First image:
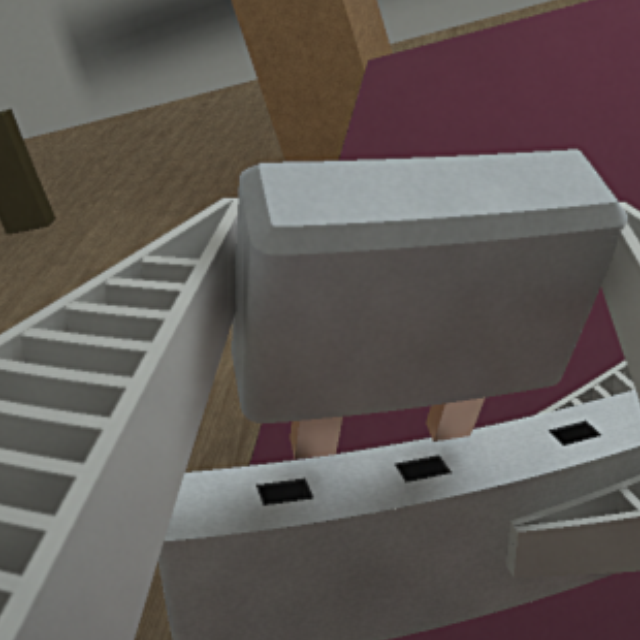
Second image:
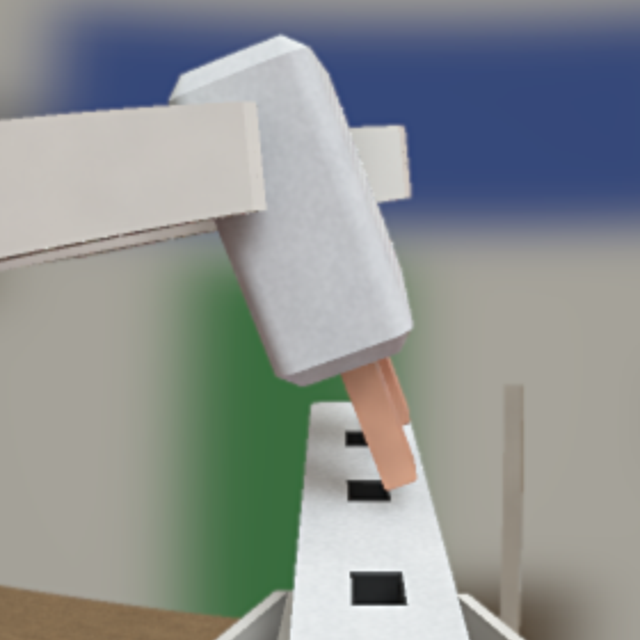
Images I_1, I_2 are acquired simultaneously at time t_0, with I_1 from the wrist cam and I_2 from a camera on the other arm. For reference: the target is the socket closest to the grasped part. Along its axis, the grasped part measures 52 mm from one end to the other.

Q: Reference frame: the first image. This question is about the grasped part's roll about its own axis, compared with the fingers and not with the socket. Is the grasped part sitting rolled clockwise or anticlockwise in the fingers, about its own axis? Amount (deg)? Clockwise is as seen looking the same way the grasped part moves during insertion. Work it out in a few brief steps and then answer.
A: Across its tip, its midline runs from (292, 450) to (465, 428)
Square in the fingers, that would run from (291, 429) to (470, 448)
So it's rolled about 17° anticlockwise
=> 17 degrees anticlockwise

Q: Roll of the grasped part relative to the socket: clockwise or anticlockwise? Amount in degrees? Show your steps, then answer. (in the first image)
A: Across its tip, its midline runs from (292, 450) to (465, 428)
Matched to the socket, that would run from (292, 453) to (464, 425)
So it's rolled about 3° clockwise
=> 3 degrees clockwise

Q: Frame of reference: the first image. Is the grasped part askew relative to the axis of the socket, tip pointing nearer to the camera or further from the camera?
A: further

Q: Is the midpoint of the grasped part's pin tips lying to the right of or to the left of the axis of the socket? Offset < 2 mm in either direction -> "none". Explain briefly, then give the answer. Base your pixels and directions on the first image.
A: Tip at (381, 440), socket at (355, 480)
Gap along the axis ≈ 4.0 mm
Pushed straight in, it lands at (381, 460)
Its miss has a component of 25.4 px to the right
Scale that way ≈ 6.46 px/mm
Offset = 25.4 / 6.46 = 3.9 mm
=> right

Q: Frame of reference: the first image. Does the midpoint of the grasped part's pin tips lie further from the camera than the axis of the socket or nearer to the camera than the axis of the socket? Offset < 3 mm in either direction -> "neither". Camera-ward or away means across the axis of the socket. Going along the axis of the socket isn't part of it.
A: further

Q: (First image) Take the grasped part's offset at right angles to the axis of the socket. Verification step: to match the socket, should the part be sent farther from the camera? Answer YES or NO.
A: NO

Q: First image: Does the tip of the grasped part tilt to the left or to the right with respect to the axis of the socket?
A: left

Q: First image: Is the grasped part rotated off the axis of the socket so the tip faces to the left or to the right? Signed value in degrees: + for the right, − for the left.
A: -7
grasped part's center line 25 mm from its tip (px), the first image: (406, 339)
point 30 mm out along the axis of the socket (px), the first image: (356, 311)
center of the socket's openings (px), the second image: (365, 462)
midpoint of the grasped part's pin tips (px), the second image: (399, 447)
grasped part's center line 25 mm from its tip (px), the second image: (332, 271)
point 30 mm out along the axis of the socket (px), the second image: (370, 245)
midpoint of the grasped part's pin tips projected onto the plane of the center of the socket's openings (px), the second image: (398, 476)
